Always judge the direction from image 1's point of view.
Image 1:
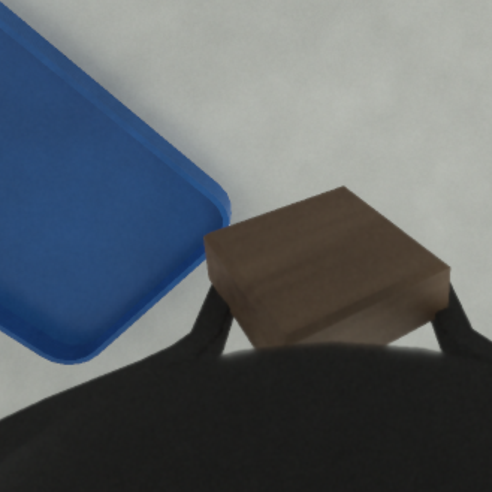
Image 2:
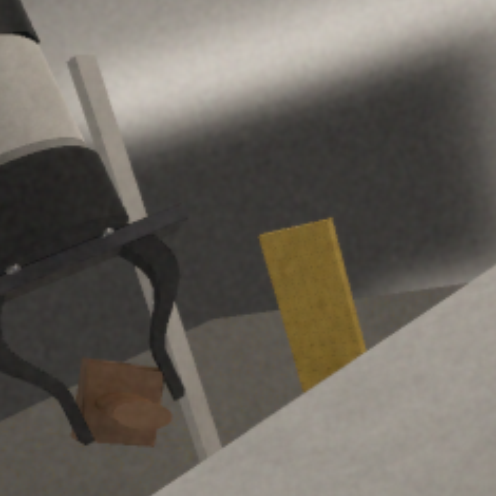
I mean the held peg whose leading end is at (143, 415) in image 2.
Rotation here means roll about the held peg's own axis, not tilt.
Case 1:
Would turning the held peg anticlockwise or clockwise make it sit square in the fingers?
clockwise
